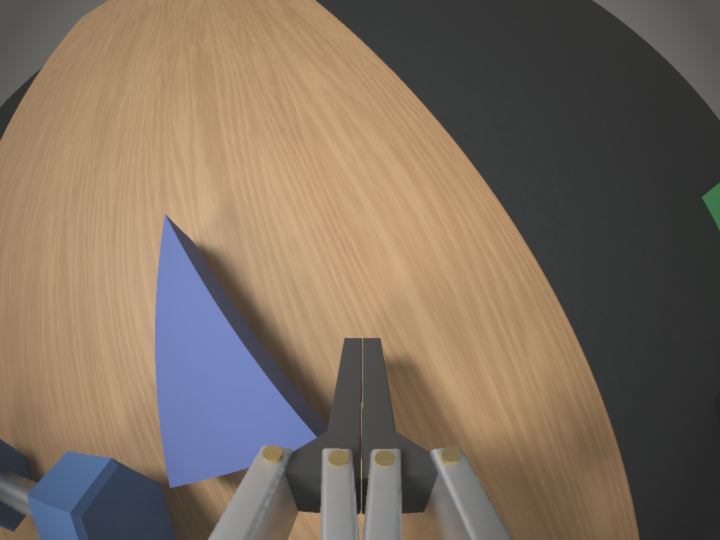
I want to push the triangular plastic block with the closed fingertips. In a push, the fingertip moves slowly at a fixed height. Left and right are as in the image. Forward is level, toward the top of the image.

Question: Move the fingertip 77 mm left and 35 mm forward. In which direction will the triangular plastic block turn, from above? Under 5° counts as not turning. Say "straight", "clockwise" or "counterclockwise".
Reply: counterclockwise

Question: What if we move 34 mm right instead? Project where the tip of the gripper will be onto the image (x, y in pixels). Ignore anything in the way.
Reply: (448, 359)
